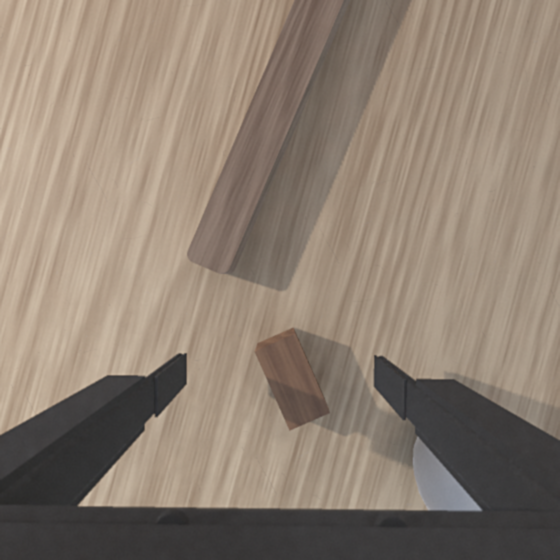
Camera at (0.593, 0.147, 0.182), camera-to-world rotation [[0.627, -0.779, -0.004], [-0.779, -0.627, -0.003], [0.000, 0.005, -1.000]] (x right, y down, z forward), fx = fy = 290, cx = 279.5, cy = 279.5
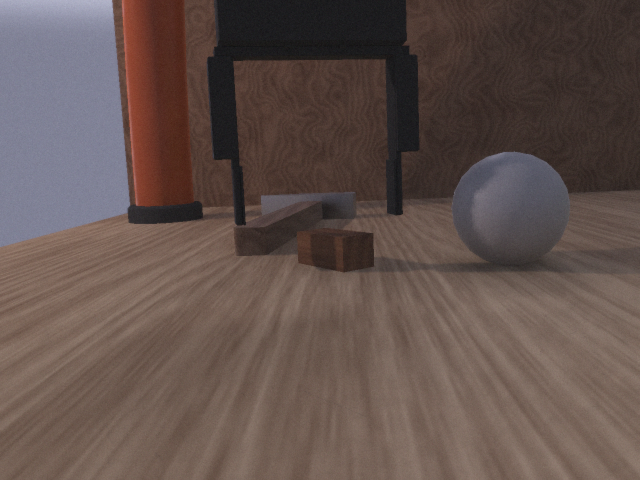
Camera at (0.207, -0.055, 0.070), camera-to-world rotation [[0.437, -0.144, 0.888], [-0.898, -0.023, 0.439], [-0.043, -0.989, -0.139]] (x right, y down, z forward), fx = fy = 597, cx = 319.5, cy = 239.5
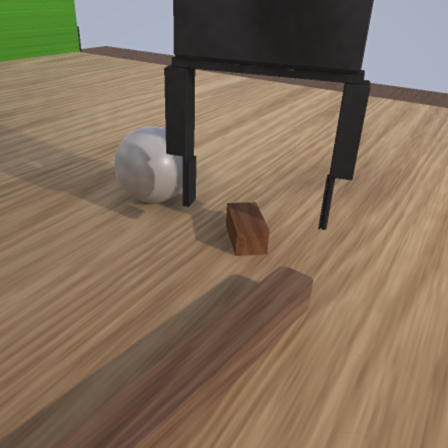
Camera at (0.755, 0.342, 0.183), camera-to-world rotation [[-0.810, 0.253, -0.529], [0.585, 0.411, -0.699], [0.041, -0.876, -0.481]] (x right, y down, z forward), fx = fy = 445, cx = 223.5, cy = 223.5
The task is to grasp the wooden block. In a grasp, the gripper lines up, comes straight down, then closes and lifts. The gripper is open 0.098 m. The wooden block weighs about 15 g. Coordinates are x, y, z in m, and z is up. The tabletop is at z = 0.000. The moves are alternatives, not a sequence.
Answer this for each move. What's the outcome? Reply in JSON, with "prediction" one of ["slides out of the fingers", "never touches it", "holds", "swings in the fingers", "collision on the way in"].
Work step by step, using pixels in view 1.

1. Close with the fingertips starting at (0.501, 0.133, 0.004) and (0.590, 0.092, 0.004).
Open fingertips: (203, 410) and (346, 338)
Their height above the table: 0.004 m
Way in: clear.
The fingers overlap it by 0.017 m from their tips.
Width at the pads: 0.024 m
Once gripped, the pads press on it head-on.
Weight: about 15 g
Center of mass: (291, 375), 0.003 m horizontally from the middle of where it's gripped
The pads can hold that.
Answer: {"prediction": "holds"}

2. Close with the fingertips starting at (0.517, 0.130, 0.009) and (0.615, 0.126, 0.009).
Open fingertips: (222, 395) and (330, 272)
Their height above the table: 0.009 m
Way in: clear.
The fingers overlap it by 0.012 m from their tips.
They meet a corner or a slope.
That's too steep for friction to hold.
Answer: {"prediction": "slides out of the fingers"}

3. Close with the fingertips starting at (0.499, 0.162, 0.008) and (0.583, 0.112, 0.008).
Open fingertips: (161, 386) and (315, 329)
Their height above the table: 0.008 m
Way in: clear.
The fingers overlap it by 0.013 m from their tips.
They meet a corner or a slope.
That's too steep for friction to hold.
Answer: {"prediction": "slides out of the fingers"}

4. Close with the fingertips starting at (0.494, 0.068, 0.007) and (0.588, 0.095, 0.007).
Open fingertips: (278, 488) and (341, 339)
Their height above the table: 0.007 m
Way in: clear.
The fingers overlap it by 0.014 m from their tips.
They meet a corner or a slope.
That's too steep for friction to hold.
Answer: {"prediction": "slides out of the fingers"}

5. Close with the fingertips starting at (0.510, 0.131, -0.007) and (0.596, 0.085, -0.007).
Open fingertips: (219, 393) and (357, 335)
Their height above the table: -0.007 m
Way in: a finger hits the table at (367, 348).
Answer: {"prediction": "collision on the way in"}
